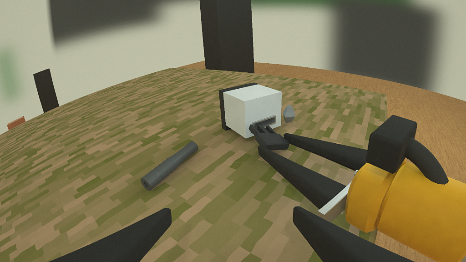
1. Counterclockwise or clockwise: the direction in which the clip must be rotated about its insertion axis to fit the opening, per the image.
counterclockwise

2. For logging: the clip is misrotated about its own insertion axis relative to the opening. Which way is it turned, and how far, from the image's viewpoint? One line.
clockwise 18 degrees

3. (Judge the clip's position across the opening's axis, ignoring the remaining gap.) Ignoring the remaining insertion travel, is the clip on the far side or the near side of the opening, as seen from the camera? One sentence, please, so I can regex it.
It is on the near side.

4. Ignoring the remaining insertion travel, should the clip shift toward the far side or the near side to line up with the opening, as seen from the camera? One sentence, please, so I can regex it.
It should shift toward the far side.

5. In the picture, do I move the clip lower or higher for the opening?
Move it higher in the picture.

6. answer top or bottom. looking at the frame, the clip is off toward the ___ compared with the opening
bottom

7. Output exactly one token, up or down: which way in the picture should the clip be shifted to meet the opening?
up

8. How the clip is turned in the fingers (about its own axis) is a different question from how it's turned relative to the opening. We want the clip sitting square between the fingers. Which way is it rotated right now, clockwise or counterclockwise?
Right now it's rotated clockwise, by 21°.

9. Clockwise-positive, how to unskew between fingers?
-21°

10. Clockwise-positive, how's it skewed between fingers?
+21°

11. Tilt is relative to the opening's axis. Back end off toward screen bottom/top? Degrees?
Toward screen bottom, 12°

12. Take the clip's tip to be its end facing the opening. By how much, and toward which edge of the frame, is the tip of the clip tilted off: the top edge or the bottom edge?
12° toward the top edge

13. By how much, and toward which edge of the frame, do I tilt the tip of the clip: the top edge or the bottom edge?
12° toward the bottom edge
